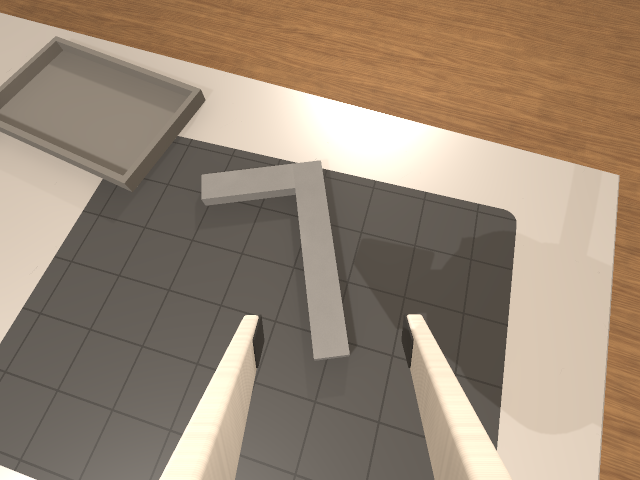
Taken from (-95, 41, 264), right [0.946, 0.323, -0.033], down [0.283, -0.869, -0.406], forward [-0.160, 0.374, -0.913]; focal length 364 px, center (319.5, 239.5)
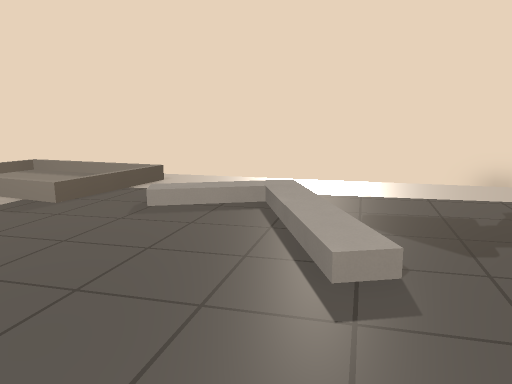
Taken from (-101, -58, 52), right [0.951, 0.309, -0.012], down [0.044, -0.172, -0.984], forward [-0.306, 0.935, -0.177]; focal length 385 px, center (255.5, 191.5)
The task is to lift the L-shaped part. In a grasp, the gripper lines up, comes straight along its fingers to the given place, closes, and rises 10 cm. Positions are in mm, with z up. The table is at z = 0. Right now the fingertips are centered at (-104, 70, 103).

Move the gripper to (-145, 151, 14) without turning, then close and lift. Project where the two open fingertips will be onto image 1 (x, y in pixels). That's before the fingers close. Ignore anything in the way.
(275, 229) and (355, 228)

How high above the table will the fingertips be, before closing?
14 mm

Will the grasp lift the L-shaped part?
Yes.

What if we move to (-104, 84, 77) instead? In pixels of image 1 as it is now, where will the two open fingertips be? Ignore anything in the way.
(282, 309) and (400, 309)

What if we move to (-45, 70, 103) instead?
(394, 373) and (544, 373)
